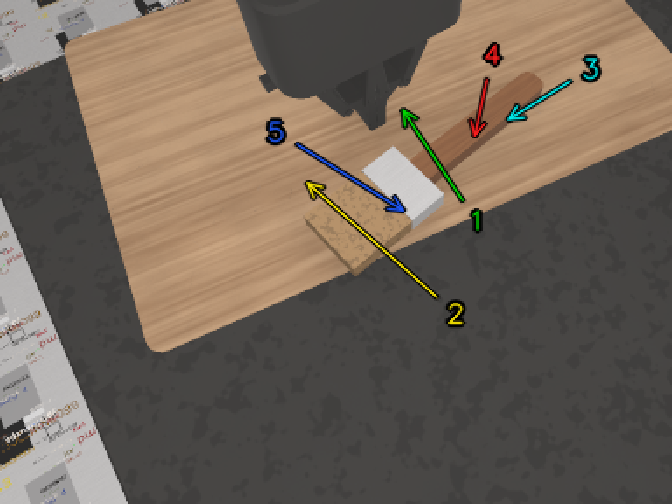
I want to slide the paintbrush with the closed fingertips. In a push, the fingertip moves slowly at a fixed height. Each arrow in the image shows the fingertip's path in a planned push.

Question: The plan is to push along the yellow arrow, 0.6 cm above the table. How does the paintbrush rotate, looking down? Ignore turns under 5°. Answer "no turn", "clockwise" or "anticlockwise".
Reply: clockwise
